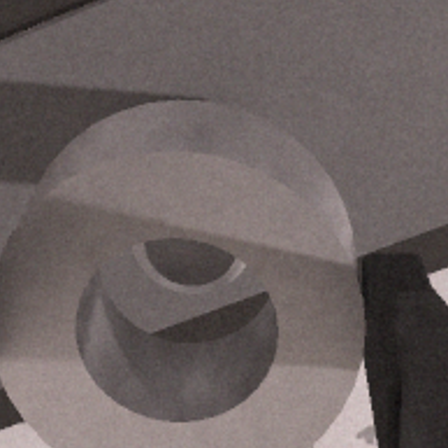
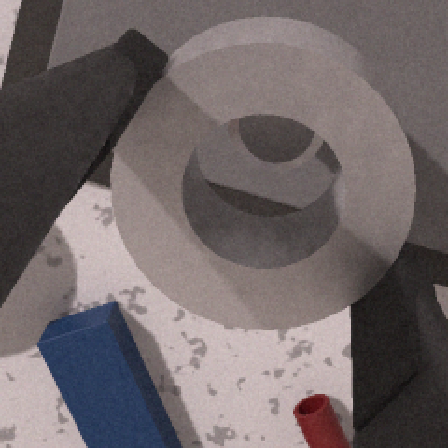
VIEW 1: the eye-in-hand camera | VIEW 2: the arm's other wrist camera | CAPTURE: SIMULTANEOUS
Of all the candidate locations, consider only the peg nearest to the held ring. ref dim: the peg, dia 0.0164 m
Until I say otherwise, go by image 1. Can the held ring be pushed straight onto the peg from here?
Yes. It's lined up and straight, so slide it straight on.
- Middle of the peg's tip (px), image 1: (191, 242)
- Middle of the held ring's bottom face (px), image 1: (188, 262)
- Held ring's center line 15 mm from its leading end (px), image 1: (180, 313)
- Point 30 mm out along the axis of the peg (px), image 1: (174, 343)
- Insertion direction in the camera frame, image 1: [0.00, -0.41, 0.91]
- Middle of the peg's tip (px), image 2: (276, 126)
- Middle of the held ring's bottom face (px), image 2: (268, 149)
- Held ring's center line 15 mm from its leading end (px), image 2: (265, 181)
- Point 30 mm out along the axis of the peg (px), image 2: (271, 189)
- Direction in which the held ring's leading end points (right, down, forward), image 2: [-0.03, -0.33, 0.95]
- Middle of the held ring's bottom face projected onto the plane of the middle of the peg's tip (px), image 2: (270, 131)
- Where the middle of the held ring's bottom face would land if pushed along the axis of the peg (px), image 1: (193, 233)
